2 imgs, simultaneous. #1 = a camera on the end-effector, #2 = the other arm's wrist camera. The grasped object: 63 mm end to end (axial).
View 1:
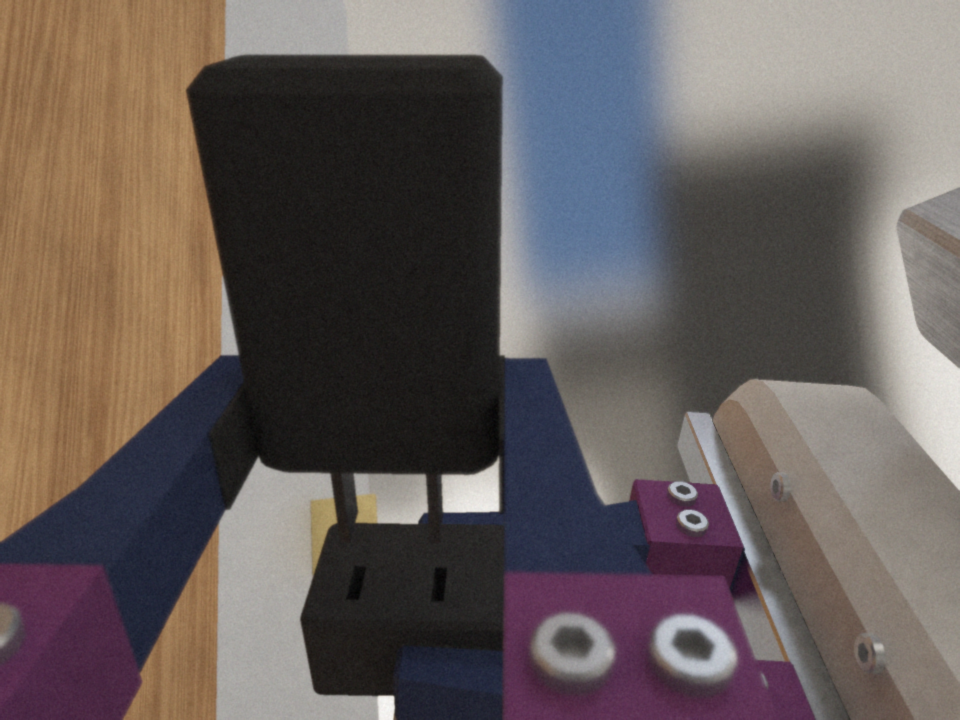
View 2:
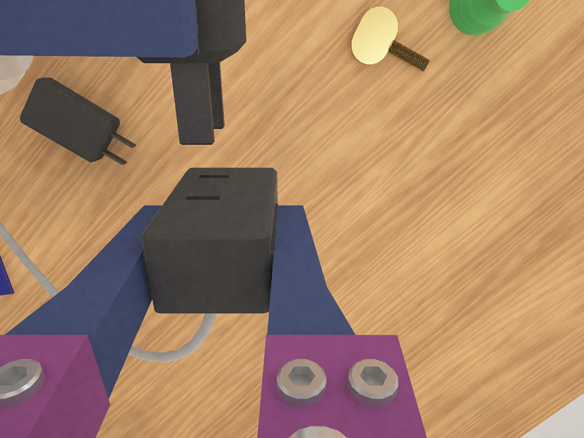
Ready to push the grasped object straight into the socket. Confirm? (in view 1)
Yes. It's lined up and straight, so guide it straight in.
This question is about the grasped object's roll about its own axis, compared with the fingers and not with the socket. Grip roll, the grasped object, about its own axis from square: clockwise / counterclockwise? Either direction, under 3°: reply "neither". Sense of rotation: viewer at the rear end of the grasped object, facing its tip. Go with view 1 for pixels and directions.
neither
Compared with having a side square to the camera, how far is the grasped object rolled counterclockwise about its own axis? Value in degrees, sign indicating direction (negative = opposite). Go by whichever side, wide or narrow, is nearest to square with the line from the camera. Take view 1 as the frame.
-11
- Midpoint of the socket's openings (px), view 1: (397, 583)
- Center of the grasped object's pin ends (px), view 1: (393, 529)
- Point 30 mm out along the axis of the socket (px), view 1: (383, 420)
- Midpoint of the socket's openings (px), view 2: (208, 186)
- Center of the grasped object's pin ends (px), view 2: (204, 135)
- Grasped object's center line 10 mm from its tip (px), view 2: (199, 84)
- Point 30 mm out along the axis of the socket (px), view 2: (194, 33)
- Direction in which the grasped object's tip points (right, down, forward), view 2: [0.00, 0.90, 0.43]
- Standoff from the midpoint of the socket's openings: 11 mm
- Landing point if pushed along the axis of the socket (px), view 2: (208, 186)
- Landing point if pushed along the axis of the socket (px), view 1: (397, 583)
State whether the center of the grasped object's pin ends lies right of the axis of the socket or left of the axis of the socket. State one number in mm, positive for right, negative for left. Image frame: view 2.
0
